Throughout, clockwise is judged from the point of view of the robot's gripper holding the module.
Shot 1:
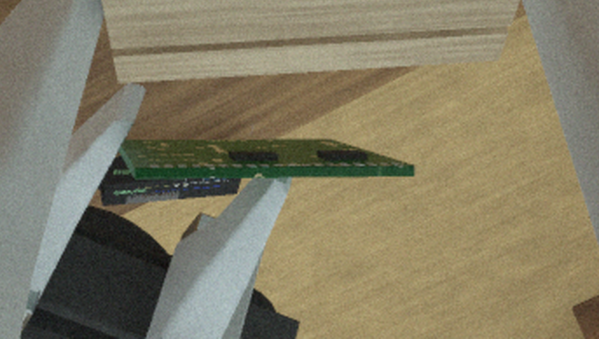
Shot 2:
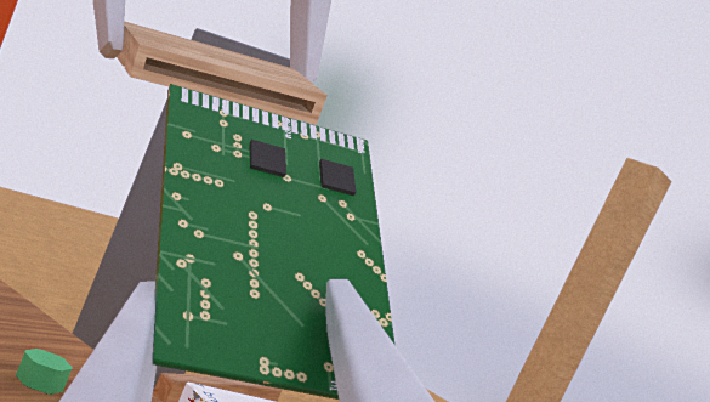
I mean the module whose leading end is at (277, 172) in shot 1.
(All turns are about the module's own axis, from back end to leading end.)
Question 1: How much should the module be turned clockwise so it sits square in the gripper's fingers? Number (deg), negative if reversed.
-22
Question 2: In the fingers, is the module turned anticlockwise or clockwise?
Clockwise
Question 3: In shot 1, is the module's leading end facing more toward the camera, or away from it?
Toward
